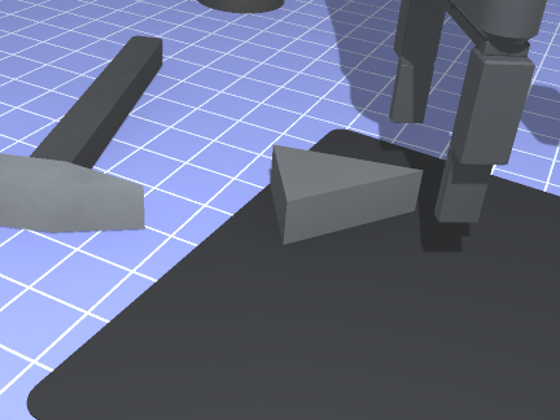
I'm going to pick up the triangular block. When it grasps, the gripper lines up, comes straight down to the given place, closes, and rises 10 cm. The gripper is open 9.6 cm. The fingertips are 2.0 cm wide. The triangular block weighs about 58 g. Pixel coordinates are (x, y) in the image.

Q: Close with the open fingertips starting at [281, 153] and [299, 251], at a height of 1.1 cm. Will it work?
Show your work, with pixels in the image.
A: Way in: clear.
The fingers overlap it by 1.7 cm from their tips.
Width at the pads: 5.8 cm
Once gripped, the pads press on it head-on.
Weight: about 58 g
Center of mass: [325, 191], 2.2 cm horizontally from the middle of where it's gripped
The pads can hold that.
Answer: Yes
